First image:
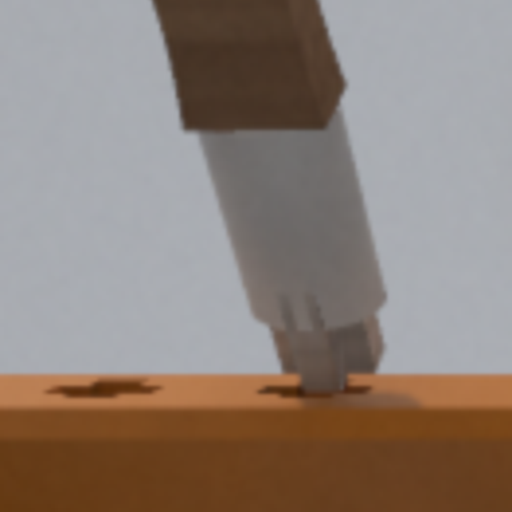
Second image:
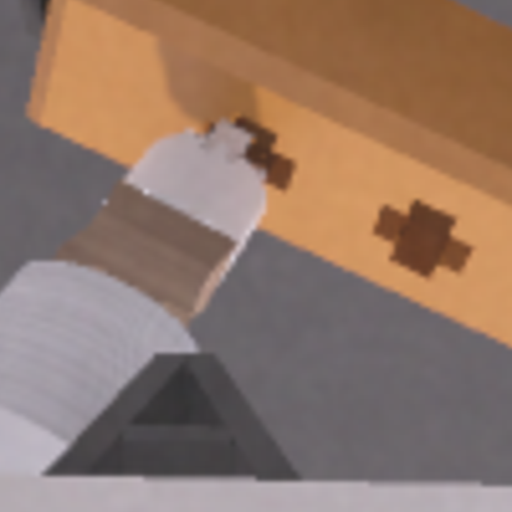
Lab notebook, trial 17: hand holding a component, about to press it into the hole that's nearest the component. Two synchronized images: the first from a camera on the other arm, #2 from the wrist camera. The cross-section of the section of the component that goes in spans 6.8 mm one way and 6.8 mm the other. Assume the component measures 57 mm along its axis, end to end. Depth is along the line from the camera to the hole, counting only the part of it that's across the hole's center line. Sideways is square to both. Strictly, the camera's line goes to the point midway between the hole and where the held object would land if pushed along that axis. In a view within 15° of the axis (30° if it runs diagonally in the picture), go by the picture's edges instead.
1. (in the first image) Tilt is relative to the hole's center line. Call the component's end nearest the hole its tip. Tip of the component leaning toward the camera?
No

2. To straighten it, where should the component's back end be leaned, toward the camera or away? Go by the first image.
It should be leaned away from the camera.

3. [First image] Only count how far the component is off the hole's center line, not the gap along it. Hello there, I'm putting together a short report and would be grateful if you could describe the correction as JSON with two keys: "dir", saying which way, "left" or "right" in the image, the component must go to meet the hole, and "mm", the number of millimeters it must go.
{"dir": "left", "mm": 1.4}

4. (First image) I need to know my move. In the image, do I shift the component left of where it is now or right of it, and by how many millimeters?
Left of it, 1.4 mm

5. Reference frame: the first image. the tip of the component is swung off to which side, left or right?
right

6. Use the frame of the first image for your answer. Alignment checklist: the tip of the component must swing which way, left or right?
left

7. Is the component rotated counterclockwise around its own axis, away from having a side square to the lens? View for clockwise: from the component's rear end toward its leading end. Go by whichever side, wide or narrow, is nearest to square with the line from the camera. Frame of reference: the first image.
no

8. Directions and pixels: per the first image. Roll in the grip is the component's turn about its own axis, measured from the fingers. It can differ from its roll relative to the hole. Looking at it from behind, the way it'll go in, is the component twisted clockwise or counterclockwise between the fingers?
clockwise
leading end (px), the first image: (335, 363)
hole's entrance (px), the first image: (316, 389)
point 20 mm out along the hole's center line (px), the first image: (299, 96)
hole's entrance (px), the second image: (246, 156)
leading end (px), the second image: (219, 163)
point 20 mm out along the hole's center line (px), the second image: (136, 333)
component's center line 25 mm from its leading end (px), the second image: (144, 266)
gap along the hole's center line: 1.8 mm
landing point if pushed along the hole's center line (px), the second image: (228, 148)
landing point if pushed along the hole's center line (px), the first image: (336, 389)
